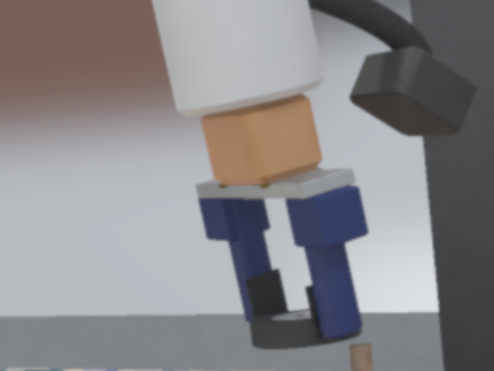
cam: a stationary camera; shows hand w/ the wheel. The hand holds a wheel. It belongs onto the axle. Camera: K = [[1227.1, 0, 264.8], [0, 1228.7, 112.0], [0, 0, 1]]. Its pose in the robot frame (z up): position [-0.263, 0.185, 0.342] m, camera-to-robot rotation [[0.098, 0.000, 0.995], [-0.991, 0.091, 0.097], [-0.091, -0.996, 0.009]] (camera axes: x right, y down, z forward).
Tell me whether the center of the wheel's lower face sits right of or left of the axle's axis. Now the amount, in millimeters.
Left, 21.2 mm

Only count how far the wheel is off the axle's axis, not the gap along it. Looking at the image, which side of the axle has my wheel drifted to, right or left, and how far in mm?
Left, 21.2 mm

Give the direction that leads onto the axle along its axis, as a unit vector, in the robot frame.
[0.00, 0.00, -1.00]

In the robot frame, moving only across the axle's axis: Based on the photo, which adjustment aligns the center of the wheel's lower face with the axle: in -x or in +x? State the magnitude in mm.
Hard to tell from this view: somewhere between 10.0 mm -x and 4.0 mm +x. I'd look again from closer, or from another side.

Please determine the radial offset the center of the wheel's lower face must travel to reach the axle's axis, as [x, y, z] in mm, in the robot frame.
[-4.8, -21.6, 0.0]

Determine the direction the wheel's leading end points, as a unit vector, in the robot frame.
[-0.04, -0.03, -1.00]

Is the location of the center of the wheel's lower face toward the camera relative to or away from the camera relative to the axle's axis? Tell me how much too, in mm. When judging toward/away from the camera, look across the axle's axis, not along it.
Can't tell exactly from this view: probably between 4.0 mm toward and 10.0 mm away. A closer look or another angle would help.

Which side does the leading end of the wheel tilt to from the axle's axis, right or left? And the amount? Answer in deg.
Right, 2 deg

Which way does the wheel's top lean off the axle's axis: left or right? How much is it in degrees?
Left, 2 deg

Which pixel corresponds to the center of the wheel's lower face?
(307, 339)

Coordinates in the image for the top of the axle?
(360, 344)

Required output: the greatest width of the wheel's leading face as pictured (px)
110 px

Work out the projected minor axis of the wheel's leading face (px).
15 px

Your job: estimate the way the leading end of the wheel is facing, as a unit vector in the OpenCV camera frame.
[0.12, 0.99, -0.05]

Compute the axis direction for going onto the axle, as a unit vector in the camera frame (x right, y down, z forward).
[0.09, 1.00, -0.01]

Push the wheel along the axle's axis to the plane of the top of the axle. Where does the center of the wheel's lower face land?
(307, 346)

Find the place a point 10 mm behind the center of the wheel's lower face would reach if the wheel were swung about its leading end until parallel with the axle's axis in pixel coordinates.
(304, 315)

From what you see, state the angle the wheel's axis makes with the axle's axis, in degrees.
3 deg

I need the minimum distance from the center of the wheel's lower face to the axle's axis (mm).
22.1 mm
